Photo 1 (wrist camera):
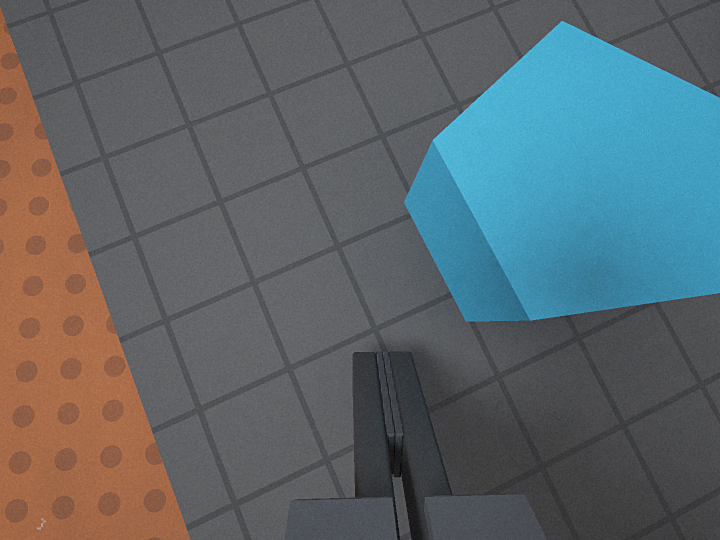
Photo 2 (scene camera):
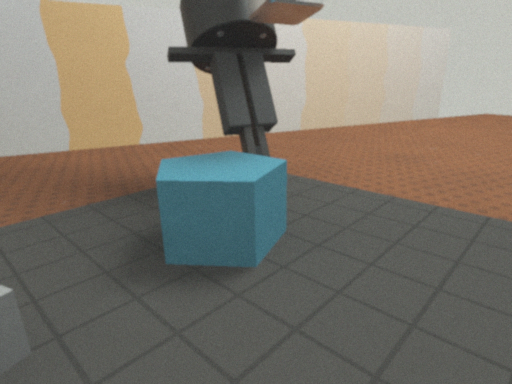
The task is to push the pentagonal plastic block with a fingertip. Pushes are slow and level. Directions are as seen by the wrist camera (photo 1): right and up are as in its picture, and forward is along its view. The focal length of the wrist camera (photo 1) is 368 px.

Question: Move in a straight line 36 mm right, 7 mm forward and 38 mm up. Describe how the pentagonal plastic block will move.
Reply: It slides along with almost no turn.

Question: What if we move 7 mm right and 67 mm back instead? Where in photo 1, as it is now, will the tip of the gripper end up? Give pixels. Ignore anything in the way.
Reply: (477, 526)
